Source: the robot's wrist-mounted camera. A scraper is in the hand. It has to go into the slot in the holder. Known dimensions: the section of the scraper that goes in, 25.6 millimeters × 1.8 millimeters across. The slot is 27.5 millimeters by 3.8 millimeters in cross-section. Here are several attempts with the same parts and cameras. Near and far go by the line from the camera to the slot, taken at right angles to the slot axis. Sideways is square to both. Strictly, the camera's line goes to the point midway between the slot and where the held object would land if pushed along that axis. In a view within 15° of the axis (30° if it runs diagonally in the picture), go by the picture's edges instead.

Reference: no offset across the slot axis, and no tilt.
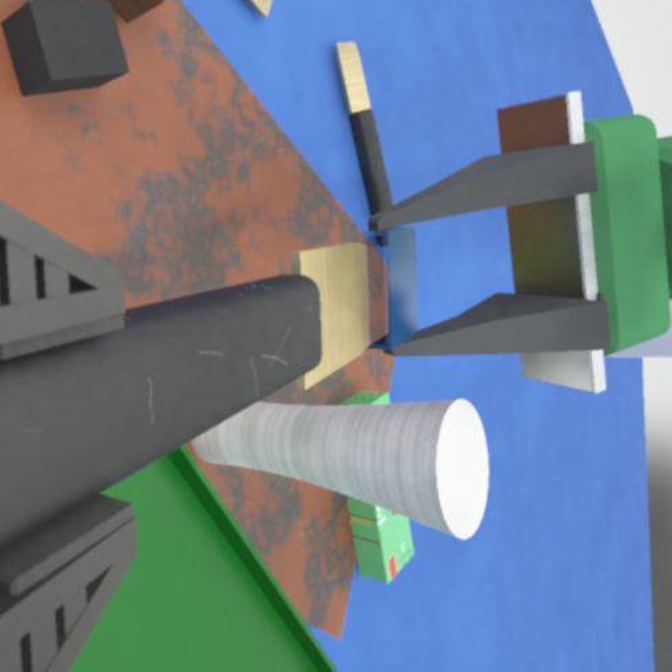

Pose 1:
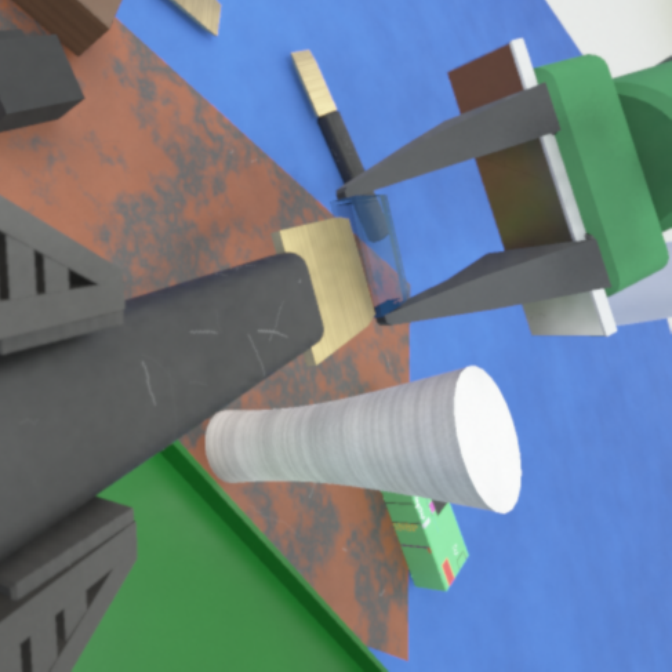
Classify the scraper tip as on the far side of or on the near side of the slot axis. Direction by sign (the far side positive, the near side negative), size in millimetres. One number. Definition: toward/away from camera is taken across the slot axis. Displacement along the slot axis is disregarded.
-1
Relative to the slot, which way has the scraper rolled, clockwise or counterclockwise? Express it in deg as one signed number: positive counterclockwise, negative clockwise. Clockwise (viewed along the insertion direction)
2
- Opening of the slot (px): (355, 258)
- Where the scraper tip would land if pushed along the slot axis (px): (363, 265)

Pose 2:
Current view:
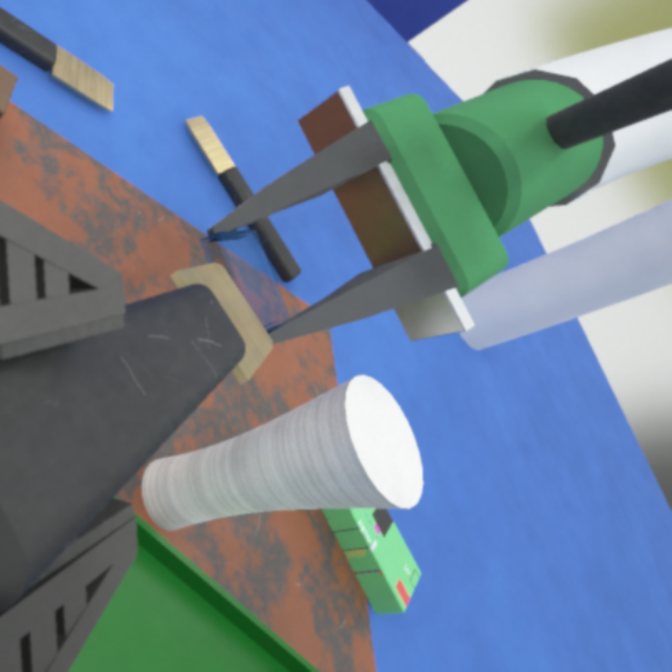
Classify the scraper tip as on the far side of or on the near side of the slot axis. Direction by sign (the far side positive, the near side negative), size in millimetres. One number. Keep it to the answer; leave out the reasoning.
-4
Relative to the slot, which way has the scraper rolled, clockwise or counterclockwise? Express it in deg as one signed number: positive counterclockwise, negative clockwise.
12
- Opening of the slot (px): (228, 286)
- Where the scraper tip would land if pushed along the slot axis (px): (249, 302)

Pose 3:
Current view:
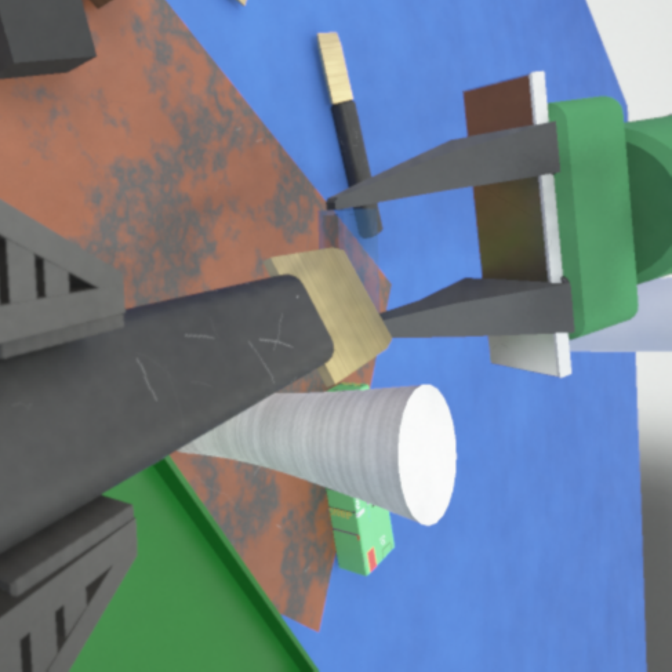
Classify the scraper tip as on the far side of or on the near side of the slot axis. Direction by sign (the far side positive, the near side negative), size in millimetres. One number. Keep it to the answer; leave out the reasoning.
-6
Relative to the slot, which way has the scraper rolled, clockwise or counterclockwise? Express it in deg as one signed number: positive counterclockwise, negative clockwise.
27
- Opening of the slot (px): (332, 270)
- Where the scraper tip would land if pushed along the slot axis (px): (366, 294)

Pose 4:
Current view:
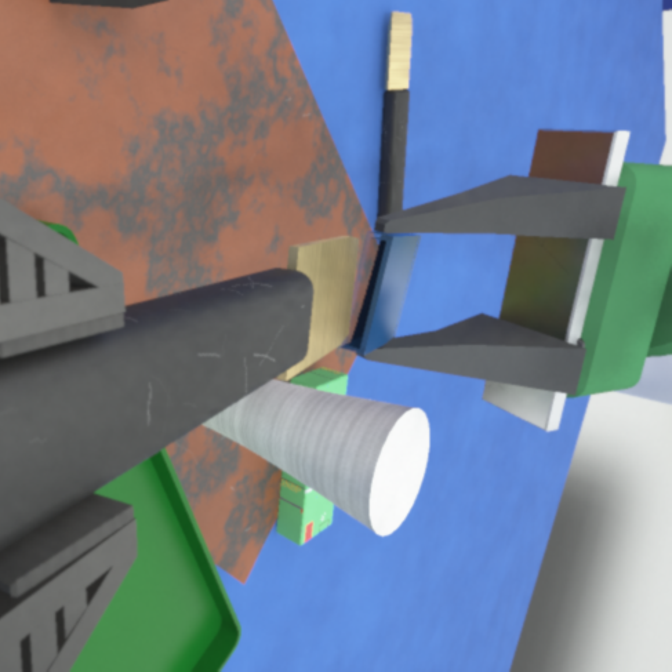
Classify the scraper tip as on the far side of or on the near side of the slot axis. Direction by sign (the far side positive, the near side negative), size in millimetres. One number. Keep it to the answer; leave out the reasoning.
1
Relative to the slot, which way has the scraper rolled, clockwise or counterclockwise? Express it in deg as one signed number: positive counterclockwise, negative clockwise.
6
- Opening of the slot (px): (365, 293)
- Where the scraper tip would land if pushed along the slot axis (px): (355, 285)

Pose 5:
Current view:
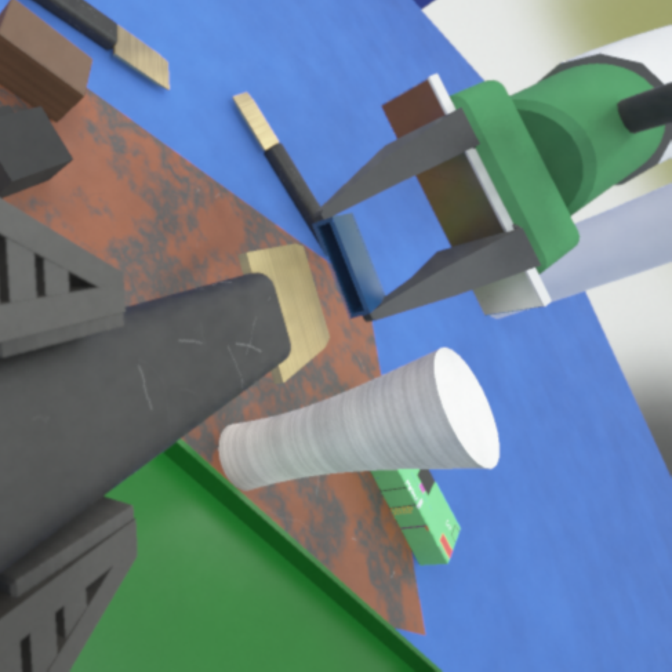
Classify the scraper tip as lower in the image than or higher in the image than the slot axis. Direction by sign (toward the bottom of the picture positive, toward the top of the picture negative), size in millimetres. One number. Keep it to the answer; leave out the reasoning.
2
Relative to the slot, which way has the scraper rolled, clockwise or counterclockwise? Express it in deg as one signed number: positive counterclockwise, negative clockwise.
-4
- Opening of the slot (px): (340, 268)
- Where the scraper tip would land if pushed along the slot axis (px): (341, 276)

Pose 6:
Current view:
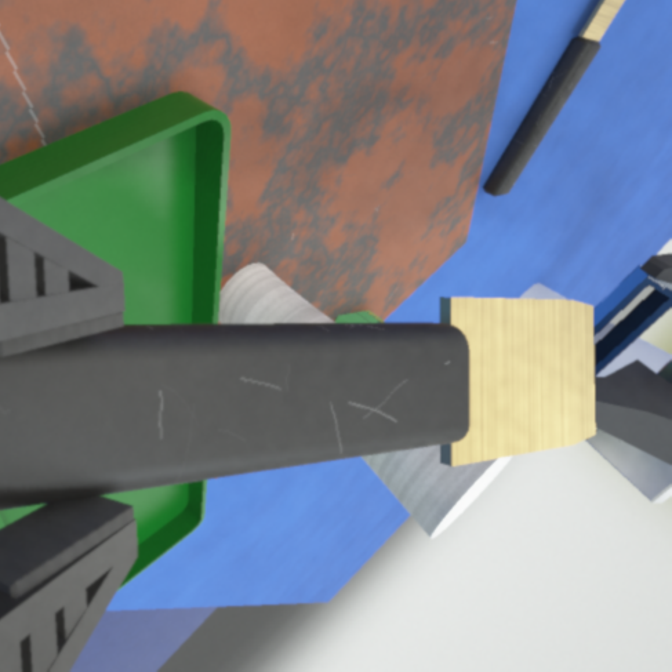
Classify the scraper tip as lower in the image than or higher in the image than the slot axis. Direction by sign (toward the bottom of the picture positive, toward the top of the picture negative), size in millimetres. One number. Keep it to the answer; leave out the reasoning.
3
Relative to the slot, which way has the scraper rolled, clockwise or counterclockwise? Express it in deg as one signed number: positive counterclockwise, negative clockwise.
40
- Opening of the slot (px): (602, 344)
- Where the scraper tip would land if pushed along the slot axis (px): (591, 357)
